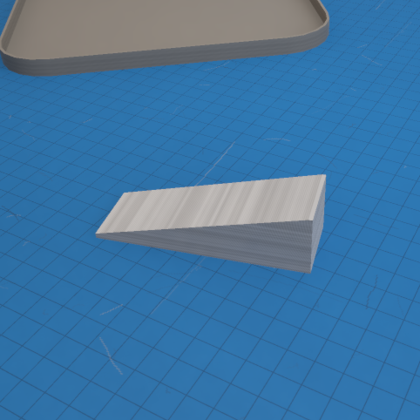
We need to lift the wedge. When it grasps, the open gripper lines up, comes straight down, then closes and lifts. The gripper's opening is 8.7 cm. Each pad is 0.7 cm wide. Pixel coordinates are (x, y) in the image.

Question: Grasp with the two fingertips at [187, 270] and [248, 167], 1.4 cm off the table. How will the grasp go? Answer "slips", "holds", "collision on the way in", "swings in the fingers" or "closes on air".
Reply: holds
